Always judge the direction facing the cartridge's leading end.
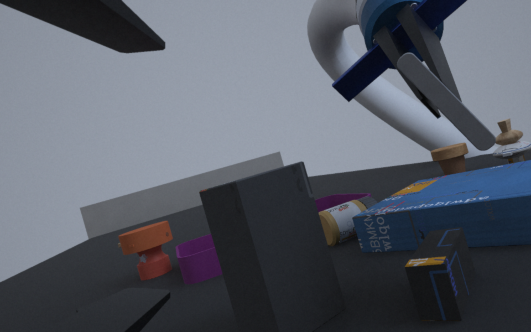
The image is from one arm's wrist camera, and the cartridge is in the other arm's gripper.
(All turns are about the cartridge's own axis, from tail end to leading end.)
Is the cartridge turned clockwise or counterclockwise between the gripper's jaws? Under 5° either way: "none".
none
